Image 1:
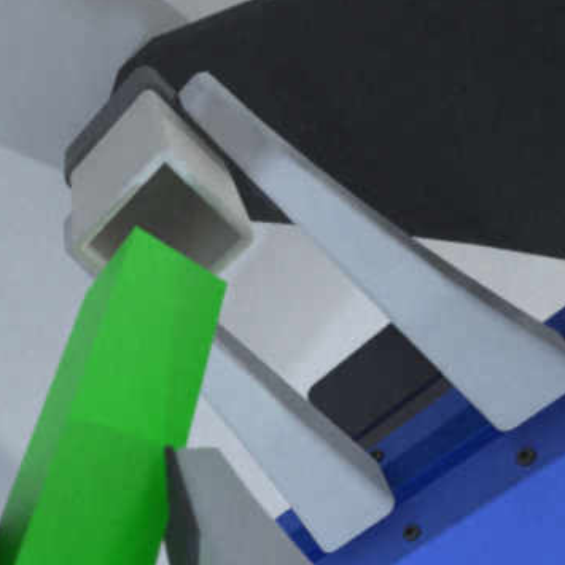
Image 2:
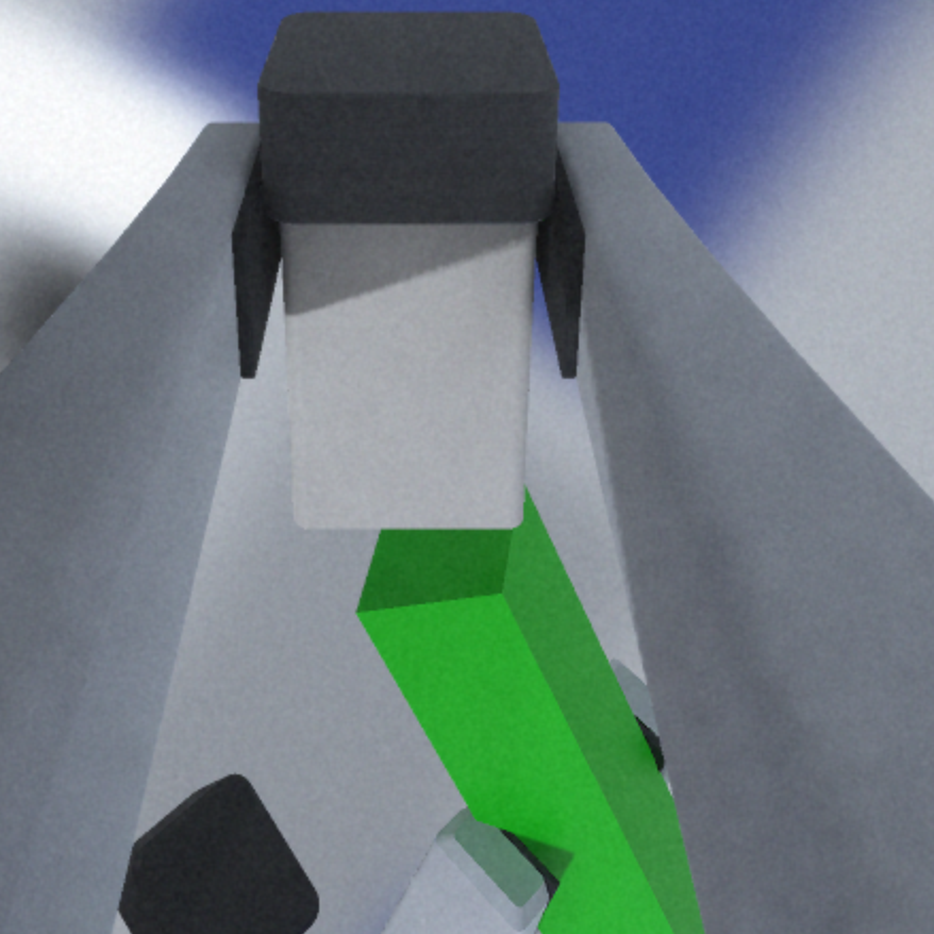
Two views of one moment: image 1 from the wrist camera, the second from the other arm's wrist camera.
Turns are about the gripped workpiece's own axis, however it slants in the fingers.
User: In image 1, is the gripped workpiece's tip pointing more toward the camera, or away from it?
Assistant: away
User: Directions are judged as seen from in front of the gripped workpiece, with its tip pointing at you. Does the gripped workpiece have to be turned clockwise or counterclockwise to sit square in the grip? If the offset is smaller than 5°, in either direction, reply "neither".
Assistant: clockwise
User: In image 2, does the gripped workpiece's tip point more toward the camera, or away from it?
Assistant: toward
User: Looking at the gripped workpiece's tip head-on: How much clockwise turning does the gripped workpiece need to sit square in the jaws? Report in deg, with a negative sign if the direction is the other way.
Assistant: 28
